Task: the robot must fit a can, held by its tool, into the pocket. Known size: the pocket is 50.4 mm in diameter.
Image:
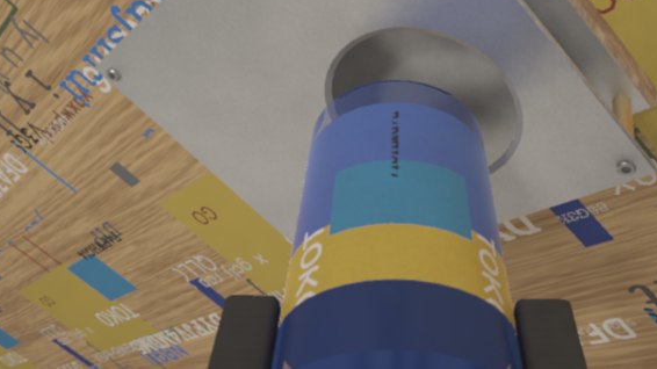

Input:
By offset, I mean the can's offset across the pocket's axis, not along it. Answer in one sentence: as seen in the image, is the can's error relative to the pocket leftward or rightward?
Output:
Its error is leftward.
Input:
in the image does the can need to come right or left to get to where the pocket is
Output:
right
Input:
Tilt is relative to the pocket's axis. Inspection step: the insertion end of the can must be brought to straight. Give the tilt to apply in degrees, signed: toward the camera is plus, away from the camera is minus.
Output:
3.8°
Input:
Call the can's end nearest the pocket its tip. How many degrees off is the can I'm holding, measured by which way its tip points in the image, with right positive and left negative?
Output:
-14.8°
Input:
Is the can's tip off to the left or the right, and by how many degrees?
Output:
The left, 14.8°
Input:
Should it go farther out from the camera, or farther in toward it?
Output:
Farther in toward the camera, 4 mm.
